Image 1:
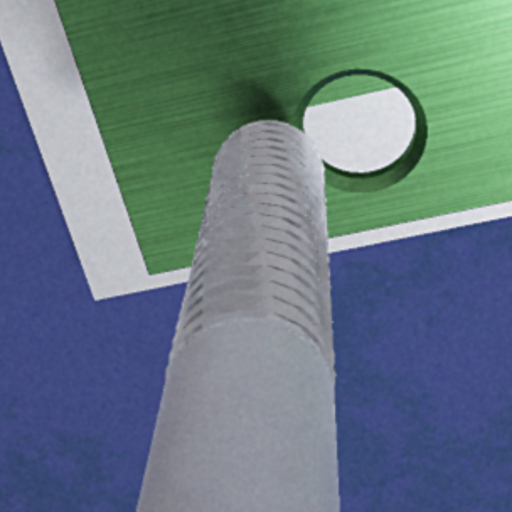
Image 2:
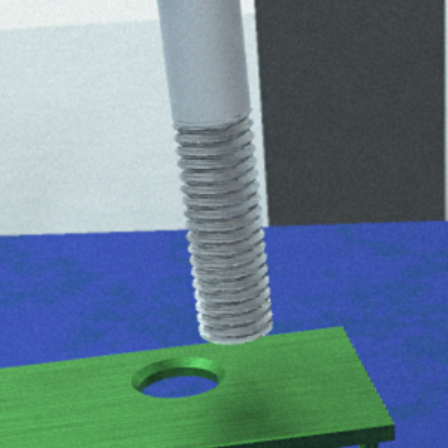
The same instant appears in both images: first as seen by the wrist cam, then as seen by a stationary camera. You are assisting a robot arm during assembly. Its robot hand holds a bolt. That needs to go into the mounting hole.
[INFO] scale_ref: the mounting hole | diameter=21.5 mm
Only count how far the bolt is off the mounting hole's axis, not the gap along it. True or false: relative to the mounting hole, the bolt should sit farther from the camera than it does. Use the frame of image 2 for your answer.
True
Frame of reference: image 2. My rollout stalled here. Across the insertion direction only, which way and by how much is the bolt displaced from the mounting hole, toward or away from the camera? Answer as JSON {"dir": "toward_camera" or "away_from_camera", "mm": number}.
{"dir": "toward_camera", "mm": 1}
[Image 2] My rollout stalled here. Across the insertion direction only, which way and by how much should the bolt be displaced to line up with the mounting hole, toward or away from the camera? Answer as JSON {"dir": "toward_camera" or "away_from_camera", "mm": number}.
{"dir": "away_from_camera", "mm": 1}
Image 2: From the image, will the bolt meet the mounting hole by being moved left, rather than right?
Yes
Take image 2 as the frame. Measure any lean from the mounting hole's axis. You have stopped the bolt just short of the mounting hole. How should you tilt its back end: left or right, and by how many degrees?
Right, 1.9°
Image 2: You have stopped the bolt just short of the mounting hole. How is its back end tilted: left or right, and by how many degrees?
Left, 1.9°
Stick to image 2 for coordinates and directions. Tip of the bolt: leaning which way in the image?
Right
